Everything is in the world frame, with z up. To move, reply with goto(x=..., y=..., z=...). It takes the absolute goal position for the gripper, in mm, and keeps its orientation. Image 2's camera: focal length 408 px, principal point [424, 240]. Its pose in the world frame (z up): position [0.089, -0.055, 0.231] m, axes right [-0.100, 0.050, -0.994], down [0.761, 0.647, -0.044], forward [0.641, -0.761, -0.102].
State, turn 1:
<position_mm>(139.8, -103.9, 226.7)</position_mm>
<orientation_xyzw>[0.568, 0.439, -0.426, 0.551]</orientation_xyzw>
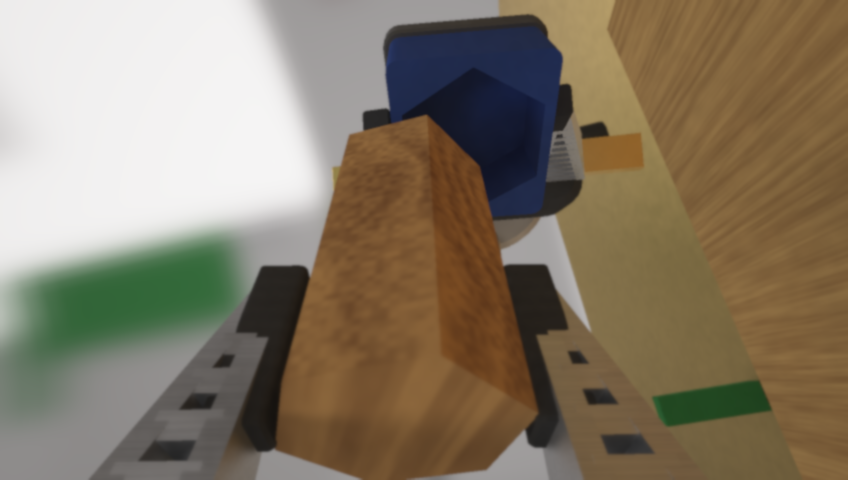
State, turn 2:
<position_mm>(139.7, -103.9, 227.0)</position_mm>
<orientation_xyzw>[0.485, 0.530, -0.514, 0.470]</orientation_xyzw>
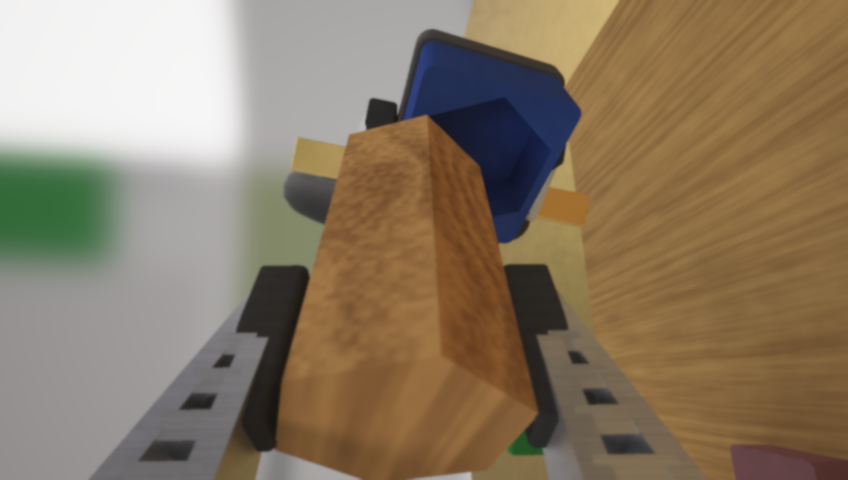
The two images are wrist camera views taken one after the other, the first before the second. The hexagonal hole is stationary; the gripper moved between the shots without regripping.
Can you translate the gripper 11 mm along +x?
goto(x=150.7, y=-103.9, z=227.0)
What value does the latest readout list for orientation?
[0.485, 0.530, -0.514, 0.470]
